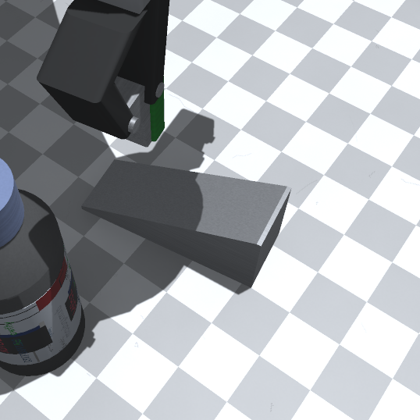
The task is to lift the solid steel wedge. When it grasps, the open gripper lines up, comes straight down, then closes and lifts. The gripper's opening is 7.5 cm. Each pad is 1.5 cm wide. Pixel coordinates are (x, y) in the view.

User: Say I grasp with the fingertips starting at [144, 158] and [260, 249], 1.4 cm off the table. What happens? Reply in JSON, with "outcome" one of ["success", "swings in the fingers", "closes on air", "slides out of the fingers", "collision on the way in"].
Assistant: {"outcome": "collision on the way in"}
